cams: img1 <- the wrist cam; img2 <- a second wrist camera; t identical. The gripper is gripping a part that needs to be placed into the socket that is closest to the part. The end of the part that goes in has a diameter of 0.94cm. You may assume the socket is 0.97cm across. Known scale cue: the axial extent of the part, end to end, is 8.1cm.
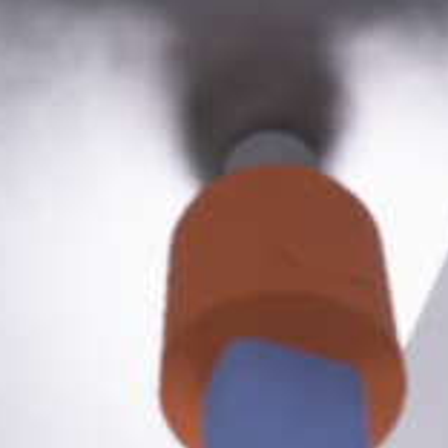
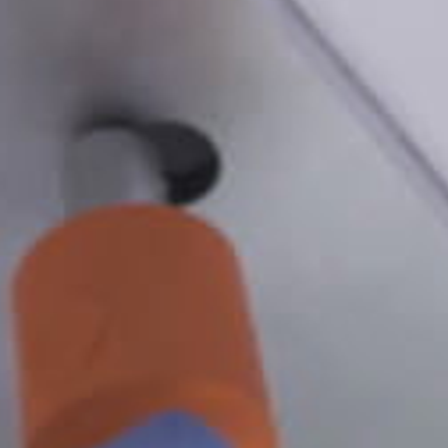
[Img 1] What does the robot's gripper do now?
Tilt the part's tail end 11° closer to the camera, pivoting on its leading end. Move the part 1.5 mm right and 5.3 mm farther from the camera. Then guide it straight in.
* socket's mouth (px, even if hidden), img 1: (291, 211)
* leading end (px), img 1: (271, 170)
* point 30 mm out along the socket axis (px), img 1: (306, 341)
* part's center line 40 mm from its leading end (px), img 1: (283, 438)
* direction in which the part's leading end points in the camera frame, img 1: [0.04, -0.63, 0.78]
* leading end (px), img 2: (109, 166)
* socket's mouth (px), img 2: (168, 165)
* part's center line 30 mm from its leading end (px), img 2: (145, 415)
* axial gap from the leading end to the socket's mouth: 1.8 mm
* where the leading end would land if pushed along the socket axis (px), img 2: (110, 155)
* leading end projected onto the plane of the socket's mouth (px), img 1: (271, 165)
